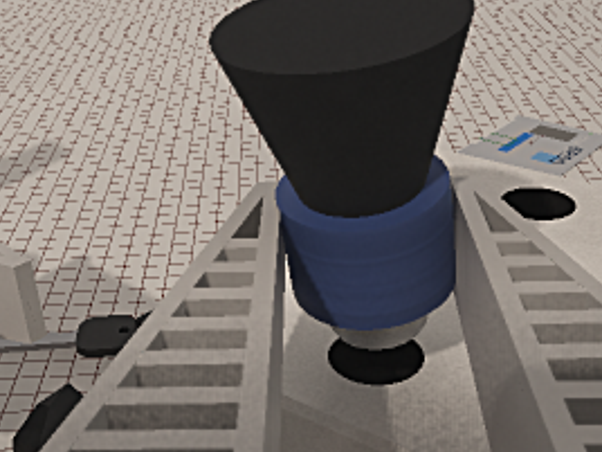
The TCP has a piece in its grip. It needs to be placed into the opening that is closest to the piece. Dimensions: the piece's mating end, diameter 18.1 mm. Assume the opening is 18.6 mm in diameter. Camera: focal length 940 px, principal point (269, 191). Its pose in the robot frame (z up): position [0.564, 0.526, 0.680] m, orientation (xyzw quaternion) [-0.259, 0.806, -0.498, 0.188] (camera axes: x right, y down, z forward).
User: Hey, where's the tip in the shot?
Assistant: (379, 318)
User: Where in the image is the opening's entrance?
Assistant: (375, 355)
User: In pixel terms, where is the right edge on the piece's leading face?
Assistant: (426, 315)
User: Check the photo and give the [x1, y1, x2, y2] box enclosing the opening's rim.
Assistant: [327, 328, 424, 385]
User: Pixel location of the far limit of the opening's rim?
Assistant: (375, 328)
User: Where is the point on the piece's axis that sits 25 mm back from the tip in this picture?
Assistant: (363, 203)
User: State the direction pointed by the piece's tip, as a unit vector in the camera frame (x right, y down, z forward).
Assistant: [0.16, 0.85, 0.50]
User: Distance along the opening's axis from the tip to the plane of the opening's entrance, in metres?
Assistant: 0.0115 m
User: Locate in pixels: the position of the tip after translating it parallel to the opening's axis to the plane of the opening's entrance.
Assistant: (378, 369)
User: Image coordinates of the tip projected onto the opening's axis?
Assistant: (375, 305)
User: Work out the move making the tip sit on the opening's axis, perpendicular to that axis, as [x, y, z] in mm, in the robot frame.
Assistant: [2.8, -3.5, 0.0]
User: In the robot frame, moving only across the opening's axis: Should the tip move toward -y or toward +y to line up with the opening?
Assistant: -y
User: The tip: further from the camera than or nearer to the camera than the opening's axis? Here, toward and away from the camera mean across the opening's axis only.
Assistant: Nearer
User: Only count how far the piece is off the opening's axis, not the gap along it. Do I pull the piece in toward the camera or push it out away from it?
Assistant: Push it out away from the camera, 4.5 mm.
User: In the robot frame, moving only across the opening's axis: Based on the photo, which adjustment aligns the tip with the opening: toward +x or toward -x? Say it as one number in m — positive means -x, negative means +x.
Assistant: -0.0028
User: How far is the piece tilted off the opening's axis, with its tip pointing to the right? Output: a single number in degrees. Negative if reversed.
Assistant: 6
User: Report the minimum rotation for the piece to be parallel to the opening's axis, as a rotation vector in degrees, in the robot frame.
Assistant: [8, -3, 0]
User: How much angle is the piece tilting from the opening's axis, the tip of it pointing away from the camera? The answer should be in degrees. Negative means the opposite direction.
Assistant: 5
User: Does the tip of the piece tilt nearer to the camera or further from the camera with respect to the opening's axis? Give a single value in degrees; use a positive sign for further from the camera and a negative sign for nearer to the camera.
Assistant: 5
